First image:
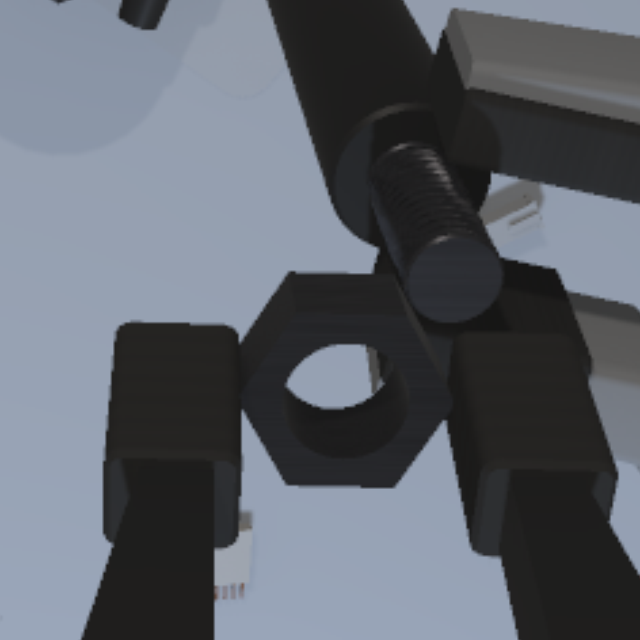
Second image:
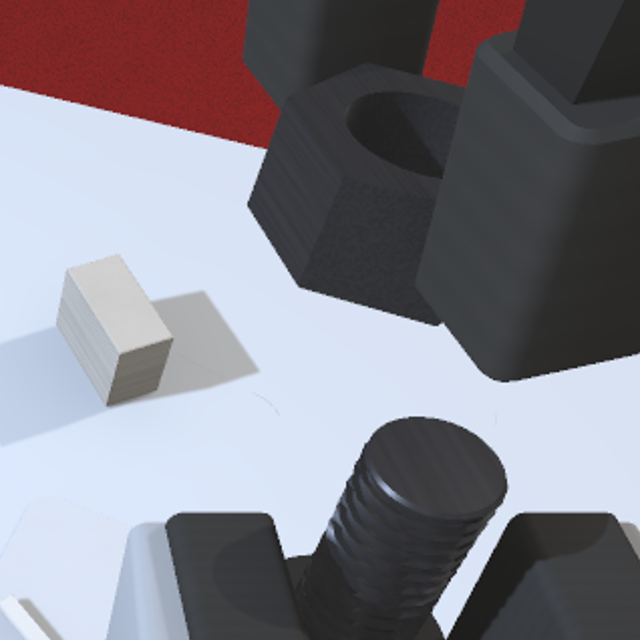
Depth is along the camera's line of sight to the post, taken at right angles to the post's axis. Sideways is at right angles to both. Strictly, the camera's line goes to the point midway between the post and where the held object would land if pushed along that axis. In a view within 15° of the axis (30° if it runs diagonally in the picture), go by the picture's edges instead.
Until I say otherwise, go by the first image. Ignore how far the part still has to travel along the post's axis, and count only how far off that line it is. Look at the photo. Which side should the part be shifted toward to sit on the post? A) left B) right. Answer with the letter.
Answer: B

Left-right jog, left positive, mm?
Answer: -12.7 mm

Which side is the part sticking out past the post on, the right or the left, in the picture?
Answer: left

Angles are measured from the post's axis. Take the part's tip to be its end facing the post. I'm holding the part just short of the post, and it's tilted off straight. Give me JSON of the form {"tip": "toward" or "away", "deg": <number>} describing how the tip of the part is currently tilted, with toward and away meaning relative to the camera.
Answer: {"tip": "away", "deg": 6}

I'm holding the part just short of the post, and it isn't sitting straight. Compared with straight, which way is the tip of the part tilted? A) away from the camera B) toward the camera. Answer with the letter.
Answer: A
